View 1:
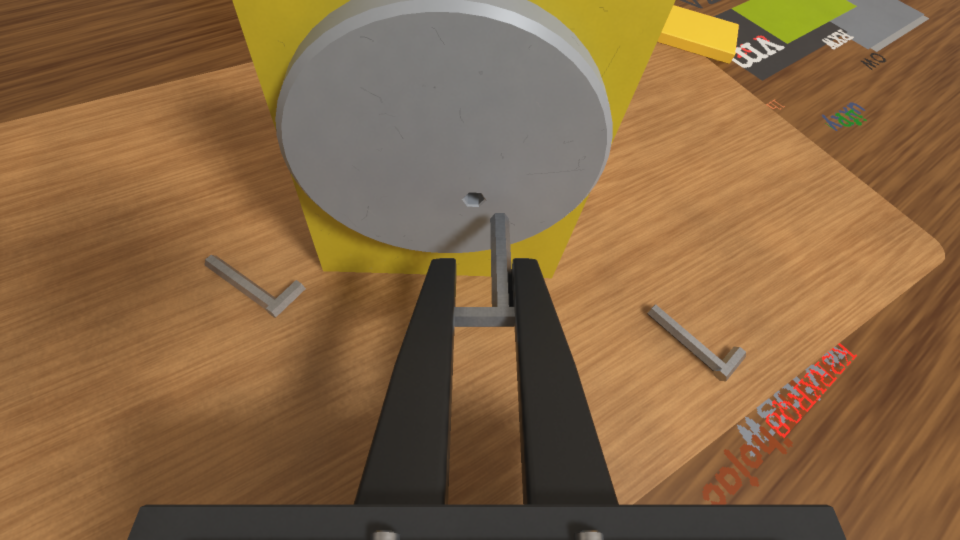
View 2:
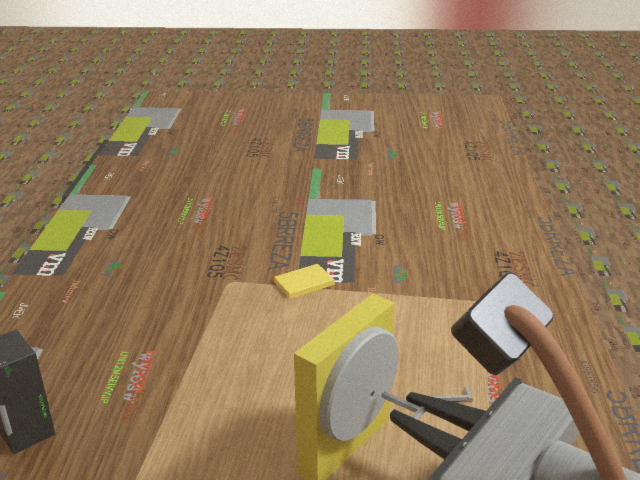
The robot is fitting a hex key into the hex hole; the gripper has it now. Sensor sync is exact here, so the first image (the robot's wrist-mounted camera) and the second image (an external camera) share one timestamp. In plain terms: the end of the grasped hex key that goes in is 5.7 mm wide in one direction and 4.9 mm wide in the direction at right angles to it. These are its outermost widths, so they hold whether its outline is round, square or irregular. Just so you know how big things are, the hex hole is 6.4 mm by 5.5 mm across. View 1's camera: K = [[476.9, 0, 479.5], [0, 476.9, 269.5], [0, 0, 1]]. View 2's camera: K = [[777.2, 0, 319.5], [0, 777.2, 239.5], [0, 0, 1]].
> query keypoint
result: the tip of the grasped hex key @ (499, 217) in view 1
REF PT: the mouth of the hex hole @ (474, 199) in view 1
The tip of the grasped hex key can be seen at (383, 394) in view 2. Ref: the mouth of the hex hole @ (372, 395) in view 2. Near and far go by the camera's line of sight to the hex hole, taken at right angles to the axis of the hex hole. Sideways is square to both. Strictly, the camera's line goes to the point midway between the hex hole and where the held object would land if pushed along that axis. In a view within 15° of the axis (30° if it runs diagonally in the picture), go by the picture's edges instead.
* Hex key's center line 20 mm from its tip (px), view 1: (501, 270)
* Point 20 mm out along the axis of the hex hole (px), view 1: (475, 255)
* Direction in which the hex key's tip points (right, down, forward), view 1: [0.00, -0.79, 0.62]
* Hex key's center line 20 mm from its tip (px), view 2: (404, 404)
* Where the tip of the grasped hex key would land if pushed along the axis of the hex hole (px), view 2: (378, 391)
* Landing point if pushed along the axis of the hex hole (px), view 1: (498, 205)
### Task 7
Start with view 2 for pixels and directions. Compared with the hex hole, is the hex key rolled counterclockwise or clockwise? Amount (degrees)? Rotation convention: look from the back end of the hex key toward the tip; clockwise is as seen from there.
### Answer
6° counterclockwise
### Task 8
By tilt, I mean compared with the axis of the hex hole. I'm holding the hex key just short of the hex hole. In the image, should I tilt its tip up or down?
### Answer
Up
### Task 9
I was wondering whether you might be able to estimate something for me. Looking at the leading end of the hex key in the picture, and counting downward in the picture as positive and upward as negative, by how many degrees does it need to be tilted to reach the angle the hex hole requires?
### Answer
-3°
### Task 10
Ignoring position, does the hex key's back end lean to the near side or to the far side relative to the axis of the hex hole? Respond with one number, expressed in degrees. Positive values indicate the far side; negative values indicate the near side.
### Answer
-6
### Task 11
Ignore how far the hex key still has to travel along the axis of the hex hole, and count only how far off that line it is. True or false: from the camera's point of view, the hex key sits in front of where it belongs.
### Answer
False
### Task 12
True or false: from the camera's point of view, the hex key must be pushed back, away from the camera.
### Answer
False
